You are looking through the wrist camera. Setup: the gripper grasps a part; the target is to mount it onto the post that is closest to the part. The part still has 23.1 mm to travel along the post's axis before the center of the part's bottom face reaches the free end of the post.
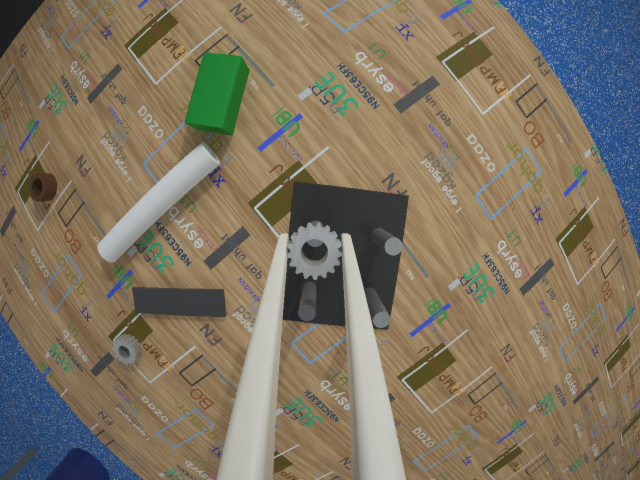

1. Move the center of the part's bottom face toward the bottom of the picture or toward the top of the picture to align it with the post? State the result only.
Up
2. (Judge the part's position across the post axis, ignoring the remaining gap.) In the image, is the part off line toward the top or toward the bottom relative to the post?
Toward the bottom
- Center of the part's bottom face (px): (314, 248)
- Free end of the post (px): (315, 237)
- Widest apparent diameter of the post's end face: 19 px
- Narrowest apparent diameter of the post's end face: 18 px
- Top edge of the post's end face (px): (315, 228)
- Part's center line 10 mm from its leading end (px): (314, 251)
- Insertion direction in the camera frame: [0.00, -0.14, 0.99]
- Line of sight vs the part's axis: 10°
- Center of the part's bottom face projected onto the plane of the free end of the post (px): (315, 241)
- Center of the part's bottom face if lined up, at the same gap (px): (314, 243)
